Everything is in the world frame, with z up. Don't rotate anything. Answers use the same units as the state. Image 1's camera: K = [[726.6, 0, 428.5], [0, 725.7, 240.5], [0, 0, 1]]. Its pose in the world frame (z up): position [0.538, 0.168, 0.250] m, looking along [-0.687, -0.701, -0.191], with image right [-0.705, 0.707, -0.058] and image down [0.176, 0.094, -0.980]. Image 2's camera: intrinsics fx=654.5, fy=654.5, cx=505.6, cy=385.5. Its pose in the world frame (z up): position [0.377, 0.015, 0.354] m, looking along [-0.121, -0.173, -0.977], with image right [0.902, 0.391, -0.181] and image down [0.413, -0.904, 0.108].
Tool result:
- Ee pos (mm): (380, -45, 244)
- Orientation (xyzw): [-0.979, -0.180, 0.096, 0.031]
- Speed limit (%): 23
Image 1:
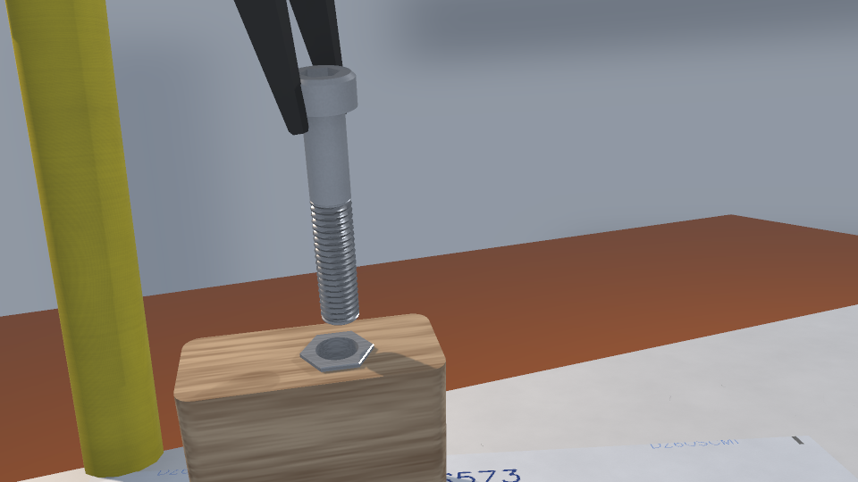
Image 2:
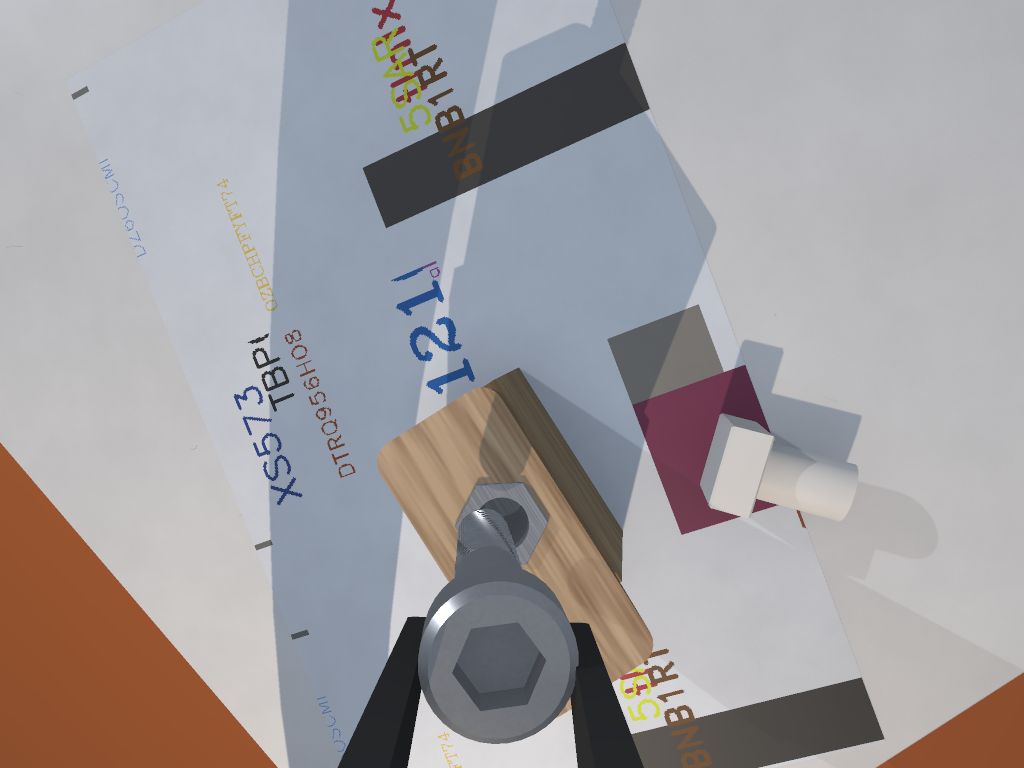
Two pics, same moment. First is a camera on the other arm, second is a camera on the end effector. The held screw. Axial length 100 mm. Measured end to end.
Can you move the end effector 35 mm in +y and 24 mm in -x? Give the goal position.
(356, -10, 244)
